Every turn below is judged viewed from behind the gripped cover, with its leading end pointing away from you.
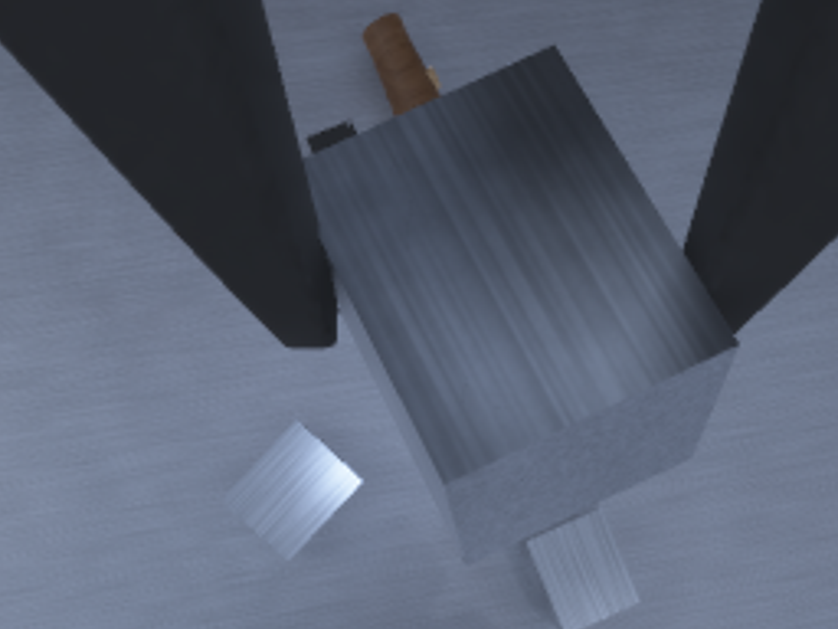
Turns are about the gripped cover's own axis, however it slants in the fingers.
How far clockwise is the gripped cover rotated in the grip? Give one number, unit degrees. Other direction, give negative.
-26
